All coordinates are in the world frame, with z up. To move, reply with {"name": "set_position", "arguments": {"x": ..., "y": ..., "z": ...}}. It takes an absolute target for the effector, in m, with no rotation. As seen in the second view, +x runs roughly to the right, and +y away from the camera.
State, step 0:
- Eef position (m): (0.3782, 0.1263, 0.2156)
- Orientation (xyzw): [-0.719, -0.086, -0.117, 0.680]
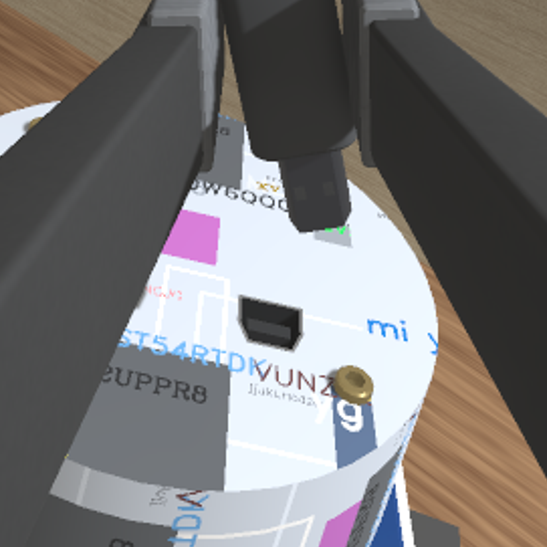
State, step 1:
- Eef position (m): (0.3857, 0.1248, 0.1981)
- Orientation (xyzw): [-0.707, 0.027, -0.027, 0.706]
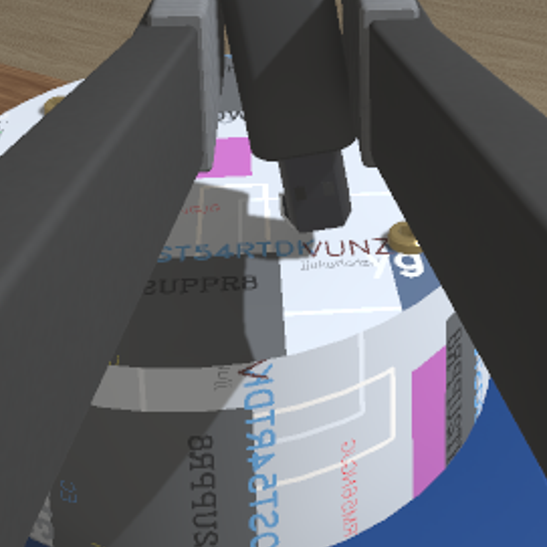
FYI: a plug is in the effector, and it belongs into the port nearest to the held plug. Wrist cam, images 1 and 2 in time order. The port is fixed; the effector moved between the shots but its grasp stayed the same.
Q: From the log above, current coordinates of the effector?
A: (0.3857, 0.1248, 0.1981)
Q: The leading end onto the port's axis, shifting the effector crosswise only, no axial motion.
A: {"name": "set_position", "arguments": {"x": 0.3860, "y": 0.1339, "z": 0.1981}}
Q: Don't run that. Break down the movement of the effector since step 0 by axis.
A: (0.0075, -0.0015, -0.0175)
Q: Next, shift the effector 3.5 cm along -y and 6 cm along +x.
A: {"name": "set_position", "arguments": {"x": 0.4457, "y": 0.0898, "z": 0.1981}}
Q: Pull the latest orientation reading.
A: [-0.707, 0.027, -0.027, 0.706]
